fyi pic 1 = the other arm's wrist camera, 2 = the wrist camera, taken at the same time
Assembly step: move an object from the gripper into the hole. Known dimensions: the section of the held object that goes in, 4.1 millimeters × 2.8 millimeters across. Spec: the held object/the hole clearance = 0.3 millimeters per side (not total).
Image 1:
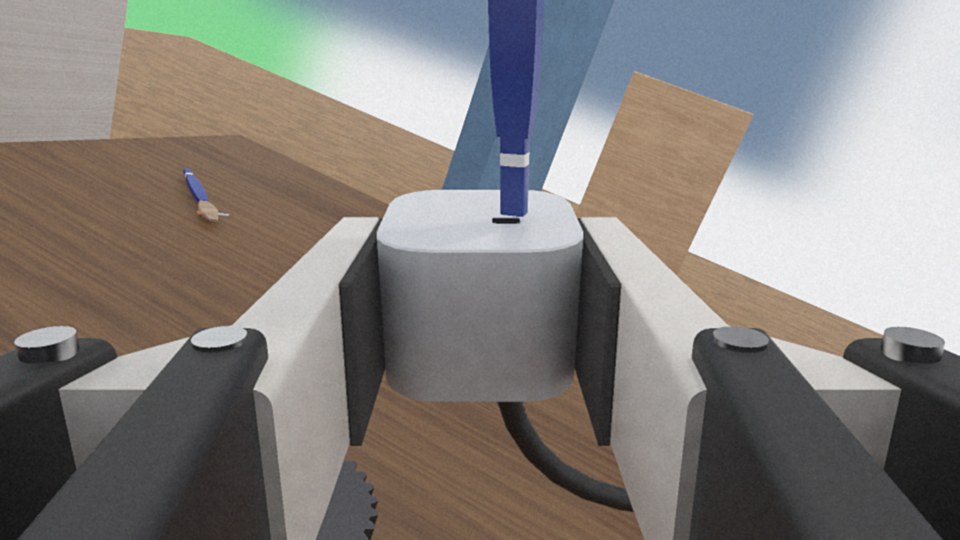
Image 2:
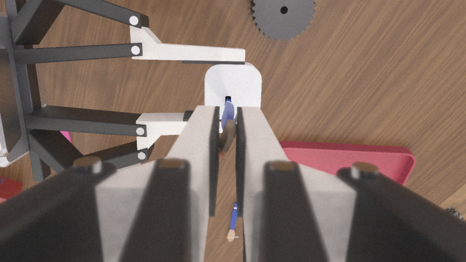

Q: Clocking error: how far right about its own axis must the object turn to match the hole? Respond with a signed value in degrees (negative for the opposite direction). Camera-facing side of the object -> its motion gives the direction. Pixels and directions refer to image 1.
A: 21.9
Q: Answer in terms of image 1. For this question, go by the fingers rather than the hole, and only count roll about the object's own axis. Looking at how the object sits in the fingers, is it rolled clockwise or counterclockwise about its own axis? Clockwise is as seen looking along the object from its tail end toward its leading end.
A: Clockwise
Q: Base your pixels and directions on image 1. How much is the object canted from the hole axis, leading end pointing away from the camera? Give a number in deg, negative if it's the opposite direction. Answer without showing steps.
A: -0.2
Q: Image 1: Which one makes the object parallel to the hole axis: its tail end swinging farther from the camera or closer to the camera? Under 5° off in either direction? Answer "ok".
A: ok
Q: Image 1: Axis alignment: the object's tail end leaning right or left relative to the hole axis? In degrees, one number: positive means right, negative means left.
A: -0.5
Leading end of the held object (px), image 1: (513, 213)
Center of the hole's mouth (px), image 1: (506, 220)
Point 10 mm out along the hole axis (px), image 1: (507, 158)
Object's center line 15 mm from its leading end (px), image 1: (515, 118)
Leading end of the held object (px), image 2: (228, 102)
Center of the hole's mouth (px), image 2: (228, 100)
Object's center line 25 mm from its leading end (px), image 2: (227, 111)
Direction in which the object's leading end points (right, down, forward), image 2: [-0.01, -0.27, 0.96]
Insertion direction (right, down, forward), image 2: [-0.01, -0.28, 0.96]
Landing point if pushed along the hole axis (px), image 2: (228, 102)
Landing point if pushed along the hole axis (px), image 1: (513, 220)
